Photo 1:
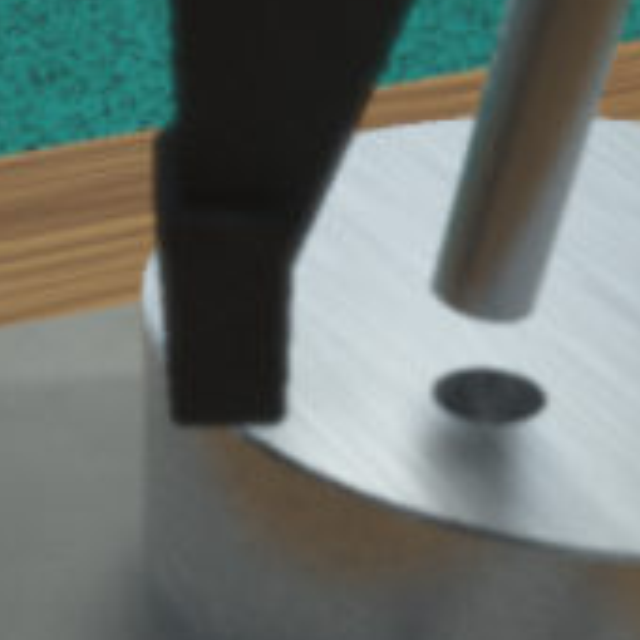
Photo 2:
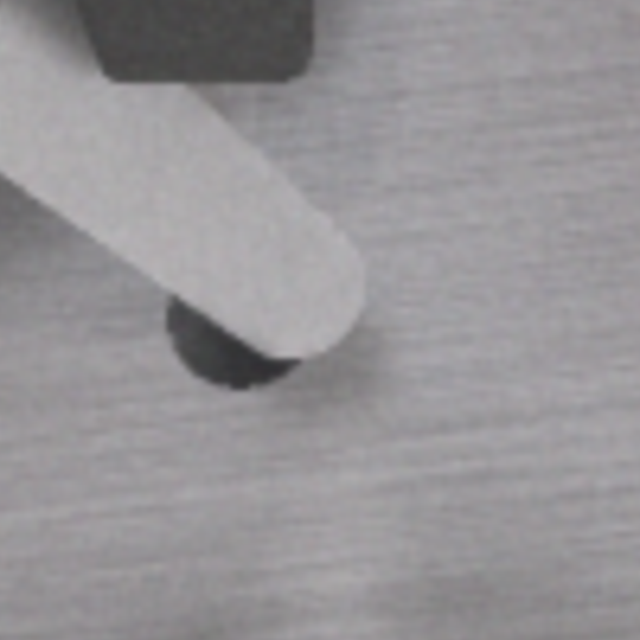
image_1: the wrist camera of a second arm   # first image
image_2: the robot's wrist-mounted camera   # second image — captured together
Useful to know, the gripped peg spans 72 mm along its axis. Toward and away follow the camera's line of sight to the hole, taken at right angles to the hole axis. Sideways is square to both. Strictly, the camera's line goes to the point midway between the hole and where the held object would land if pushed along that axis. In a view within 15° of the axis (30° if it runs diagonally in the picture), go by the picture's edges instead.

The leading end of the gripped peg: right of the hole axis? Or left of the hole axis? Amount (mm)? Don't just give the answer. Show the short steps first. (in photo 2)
Tip at (293, 287), hole at (243, 315)
Gap along the axis ≈ 7.0 mm
Pushed straight in, it lands at (307, 322)
Its miss has a component of 56.9 px right
Scale that way ≈ 16.39 px/mm
Offset = 56.9 / 16.39 = 3.5 mm
Answer: Right, 3.5 mm

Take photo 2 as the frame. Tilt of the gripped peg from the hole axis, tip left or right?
Right

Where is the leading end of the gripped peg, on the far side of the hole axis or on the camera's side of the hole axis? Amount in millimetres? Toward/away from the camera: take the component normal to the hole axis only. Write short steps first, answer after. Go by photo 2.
Photo 2: tip at (293, 287), hole at (243, 315)
Photo 1: tip at (482, 295), hole at (489, 395)
Let g be the gap along the axis, d the offset away from photo 2's camera, and s the offset to the right in photo 2
s ≈ 3.5 mm
In photo 2 it looks 0.3 mm out along the axis: 0.33 g + 0.94 d - 0.02 s = 0.3
In photo 1 it looks 7.9 mm out along the axis: 0.87 g - 0.38 d + 0.31 s = 7.9
Solving: g = 6.9 mm, d = -2.0 mm
Answer: Camera's side, 2.0 mm

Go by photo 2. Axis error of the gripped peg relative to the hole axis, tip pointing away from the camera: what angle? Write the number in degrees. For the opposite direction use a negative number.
5
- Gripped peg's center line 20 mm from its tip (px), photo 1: (550, 63)
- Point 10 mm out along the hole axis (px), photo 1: (501, 283)
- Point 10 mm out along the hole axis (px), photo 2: (220, 264)
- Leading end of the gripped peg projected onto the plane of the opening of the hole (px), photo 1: (474, 371)
